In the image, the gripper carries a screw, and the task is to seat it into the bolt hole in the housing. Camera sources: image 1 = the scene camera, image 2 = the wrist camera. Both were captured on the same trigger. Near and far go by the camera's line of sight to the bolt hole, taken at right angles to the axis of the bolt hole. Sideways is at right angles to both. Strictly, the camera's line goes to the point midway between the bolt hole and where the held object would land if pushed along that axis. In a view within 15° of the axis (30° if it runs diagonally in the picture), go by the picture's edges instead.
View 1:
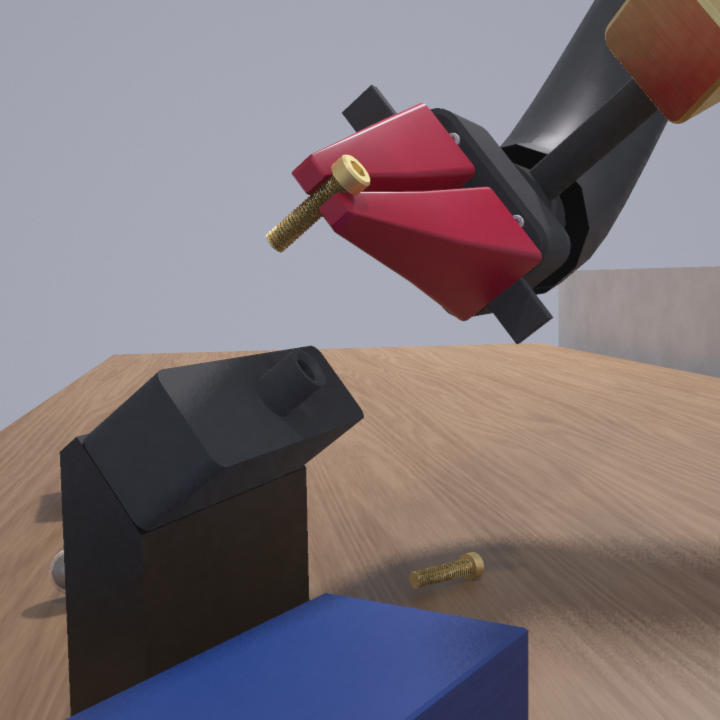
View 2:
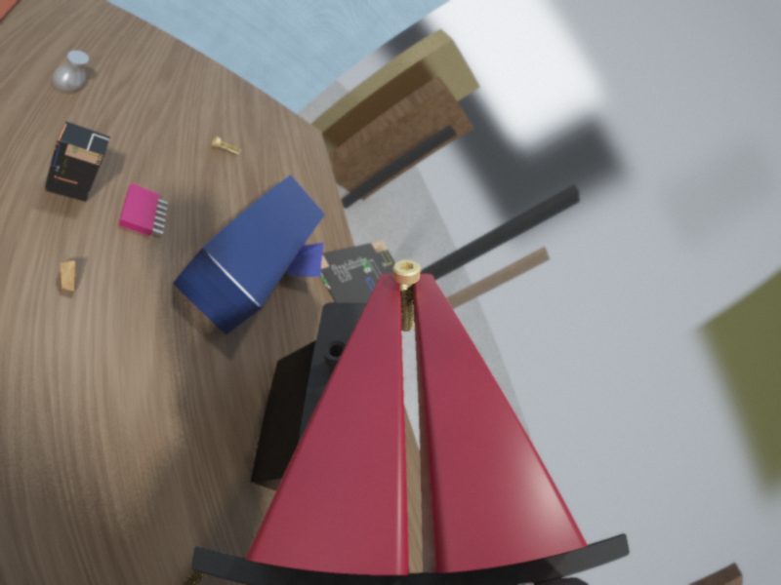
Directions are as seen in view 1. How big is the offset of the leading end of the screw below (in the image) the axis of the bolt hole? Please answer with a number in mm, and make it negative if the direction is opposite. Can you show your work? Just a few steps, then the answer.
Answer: Tip at (274, 243), bolt hole at (309, 367)
Gap along the axis ≈ 12.5 mm
Pushed straight in, it lands at (240, 274)
Its miss has a component of 115.1 px toward the top of the picture
Scale that way ≈ 4.01 px/mm
Offset = 115.1 / 4.01 = 28.7 mm
So: -28.7

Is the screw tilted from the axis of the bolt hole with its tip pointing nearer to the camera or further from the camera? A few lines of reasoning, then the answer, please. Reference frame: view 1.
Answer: If it were straight, the screw would be seen about 70° from end-on
It's seen about 66° from end-on
Its rear end leans 70 - 66 = 4° nearer to the camera, so its tip points further from the camera
So: Further

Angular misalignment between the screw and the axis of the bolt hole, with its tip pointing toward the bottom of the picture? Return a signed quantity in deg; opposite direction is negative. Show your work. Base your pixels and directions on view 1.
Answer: Tip at (274, 243)
20 mm back along its center line: (331, 192)
If it were straight, that would be at (332, 190)
The difference has a component of 0.8 px toward the bottom of the picture
At about 4.2 px/mm, that's 0.8 / 4.2 = 0.2 mm
Its rear end leans asin(0.2 / 20) = 1° that way, so its tip points toward the top of the picture
So: -1
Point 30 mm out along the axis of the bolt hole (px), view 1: (398, 292)
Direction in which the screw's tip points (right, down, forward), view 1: [-0.71, 0.56, 0.41]
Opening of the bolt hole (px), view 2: (336, 349)
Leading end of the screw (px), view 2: (406, 326)
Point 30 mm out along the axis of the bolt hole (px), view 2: (326, 297)
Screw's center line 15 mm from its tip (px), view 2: (406, 297)
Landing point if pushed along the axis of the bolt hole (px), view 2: (405, 346)
